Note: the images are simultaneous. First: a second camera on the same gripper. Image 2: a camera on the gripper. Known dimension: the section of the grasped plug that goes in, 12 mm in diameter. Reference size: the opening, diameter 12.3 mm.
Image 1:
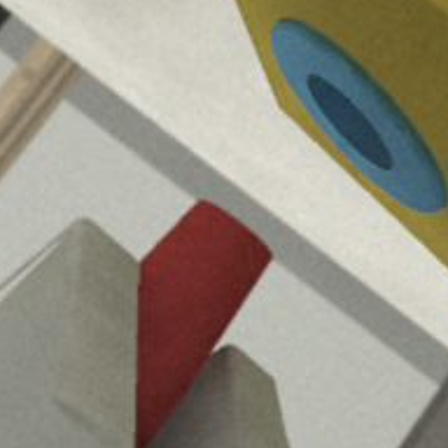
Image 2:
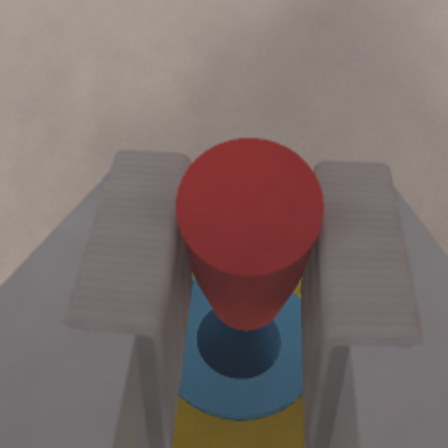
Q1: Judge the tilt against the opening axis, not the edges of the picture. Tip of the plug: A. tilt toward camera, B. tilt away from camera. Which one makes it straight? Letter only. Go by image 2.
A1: A
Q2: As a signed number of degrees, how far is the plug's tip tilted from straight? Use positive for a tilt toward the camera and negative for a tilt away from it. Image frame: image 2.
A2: -14°
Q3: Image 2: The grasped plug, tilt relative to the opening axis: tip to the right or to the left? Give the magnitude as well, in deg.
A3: right, 3 degrees
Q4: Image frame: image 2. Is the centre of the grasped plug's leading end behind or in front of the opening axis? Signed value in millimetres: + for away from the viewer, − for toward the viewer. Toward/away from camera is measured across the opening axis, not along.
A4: -0.3
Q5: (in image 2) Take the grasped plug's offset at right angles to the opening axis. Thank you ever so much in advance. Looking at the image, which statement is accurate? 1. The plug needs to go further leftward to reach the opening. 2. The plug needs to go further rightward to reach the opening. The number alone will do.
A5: 2
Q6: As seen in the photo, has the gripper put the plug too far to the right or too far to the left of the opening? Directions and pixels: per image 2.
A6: It has put it too far to the left.
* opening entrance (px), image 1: (348, 122)
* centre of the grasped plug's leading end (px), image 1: (235, 229)
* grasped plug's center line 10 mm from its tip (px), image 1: (172, 308)
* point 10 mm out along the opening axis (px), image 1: (270, 188)
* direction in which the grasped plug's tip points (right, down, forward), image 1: [0.63, -0.77, 0.13]
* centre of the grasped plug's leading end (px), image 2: (246, 294)
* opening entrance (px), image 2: (239, 339)
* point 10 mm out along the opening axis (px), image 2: (248, 311)
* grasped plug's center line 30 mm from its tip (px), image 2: (249, 213)
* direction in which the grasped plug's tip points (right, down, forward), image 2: [-0.04, 0.50, 0.86]
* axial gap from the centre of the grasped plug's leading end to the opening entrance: 15.2 mm
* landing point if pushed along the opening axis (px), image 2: (232, 340)
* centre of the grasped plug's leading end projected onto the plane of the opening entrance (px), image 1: (354, 129)
